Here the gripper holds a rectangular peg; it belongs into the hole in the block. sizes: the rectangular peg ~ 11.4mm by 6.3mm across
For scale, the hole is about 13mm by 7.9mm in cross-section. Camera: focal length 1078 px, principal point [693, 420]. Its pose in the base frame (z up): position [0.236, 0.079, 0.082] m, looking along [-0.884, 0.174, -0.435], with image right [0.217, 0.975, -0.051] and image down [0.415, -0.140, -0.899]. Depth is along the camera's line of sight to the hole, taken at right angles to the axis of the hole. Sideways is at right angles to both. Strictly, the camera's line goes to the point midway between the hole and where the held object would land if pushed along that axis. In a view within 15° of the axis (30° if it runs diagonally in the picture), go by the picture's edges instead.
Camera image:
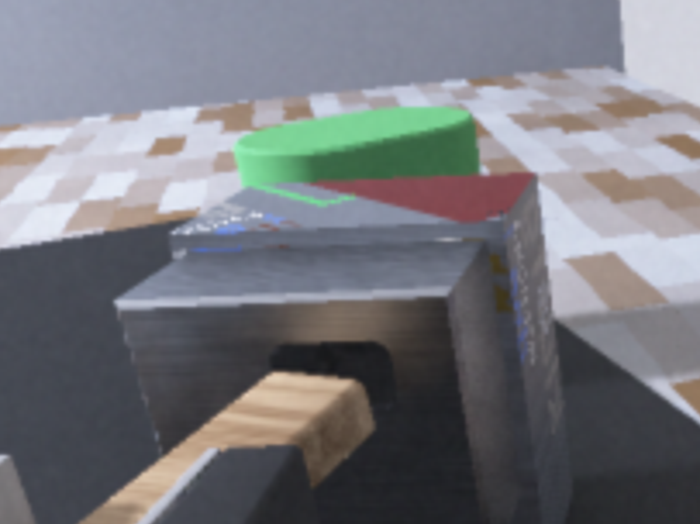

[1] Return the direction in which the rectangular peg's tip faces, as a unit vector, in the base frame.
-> [-0.86, 0.50, 0.10]

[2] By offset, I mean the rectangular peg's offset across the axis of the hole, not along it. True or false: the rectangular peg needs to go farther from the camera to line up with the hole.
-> False

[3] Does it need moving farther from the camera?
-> No.

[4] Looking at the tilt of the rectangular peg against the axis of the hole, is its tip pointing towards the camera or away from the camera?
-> Towards

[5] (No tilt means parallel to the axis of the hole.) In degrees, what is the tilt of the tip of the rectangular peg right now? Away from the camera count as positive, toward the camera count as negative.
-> -15°

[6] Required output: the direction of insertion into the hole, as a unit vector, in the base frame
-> [-0.97, 0.25, 0.00]

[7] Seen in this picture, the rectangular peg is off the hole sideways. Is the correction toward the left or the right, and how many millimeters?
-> Toward the left, 1 mm

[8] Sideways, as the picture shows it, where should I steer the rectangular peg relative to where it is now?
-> Further left

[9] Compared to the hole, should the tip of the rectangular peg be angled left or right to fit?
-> Left.
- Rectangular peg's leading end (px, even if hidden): [325, 400]
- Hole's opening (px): [334, 376]
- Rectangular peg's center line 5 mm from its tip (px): [296, 425]
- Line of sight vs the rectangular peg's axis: 48°
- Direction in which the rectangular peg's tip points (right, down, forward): [0.30, -0.51, 0.80]
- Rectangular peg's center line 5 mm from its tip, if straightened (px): [308, 421]
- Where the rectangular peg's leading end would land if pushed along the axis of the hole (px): [336, 385]
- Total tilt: 17°
